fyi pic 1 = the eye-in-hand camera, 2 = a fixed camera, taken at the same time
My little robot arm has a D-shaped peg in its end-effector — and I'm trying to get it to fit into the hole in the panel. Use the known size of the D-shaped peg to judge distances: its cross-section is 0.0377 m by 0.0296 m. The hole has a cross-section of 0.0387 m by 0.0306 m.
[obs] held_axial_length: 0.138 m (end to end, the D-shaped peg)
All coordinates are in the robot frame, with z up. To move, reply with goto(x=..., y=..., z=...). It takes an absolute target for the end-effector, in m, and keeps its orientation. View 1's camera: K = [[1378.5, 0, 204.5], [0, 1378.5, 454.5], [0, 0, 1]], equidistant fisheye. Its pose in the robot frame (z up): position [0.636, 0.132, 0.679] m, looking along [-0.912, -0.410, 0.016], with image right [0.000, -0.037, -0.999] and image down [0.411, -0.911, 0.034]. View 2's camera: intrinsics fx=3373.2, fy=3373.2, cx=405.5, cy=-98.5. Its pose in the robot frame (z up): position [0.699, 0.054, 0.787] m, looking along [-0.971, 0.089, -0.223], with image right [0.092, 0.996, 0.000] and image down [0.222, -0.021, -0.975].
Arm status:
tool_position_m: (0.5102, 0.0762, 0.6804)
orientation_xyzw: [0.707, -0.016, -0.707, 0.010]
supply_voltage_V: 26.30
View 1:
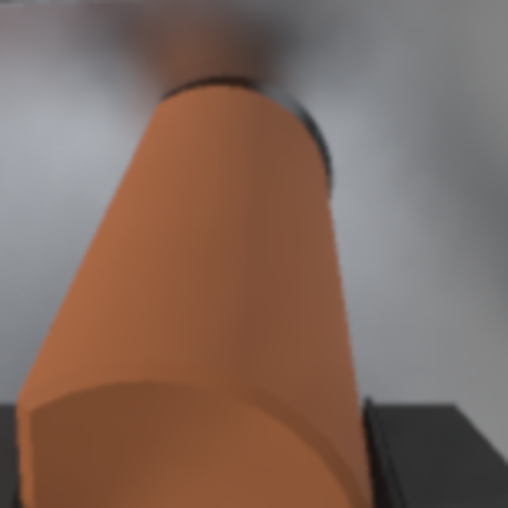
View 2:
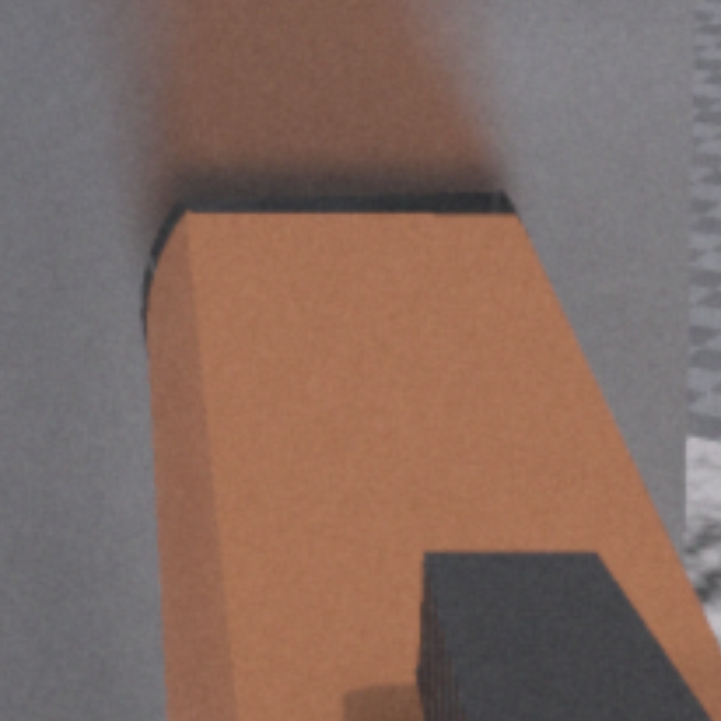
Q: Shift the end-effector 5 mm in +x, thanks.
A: goto(x=0.5152, y=0.0762, z=0.6804)
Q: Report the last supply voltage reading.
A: 26.30 V
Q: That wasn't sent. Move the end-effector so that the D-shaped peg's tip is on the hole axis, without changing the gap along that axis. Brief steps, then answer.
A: Now at (0.5102, 0.0762, 0.6804)
Move by (0.0000, 0.0000, -0.0014)
x: 0.5102 + 0.0000 = 0.5102
y: 0.0762 + 0.0000 = 0.0762
z: 0.6804 - 0.0014 = 0.6790
Answer: goto(x=0.5102, y=0.0762, z=0.6790)
